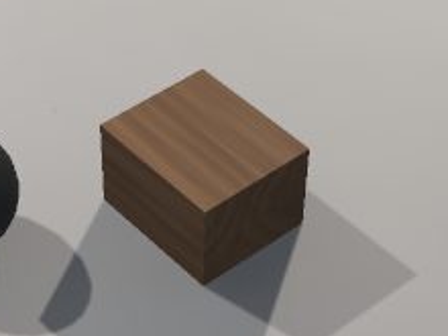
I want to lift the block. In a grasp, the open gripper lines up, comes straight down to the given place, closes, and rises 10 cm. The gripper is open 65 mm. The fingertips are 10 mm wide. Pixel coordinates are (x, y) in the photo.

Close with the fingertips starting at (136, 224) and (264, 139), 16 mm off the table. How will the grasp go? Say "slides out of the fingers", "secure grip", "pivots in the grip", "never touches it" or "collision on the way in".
secure grip
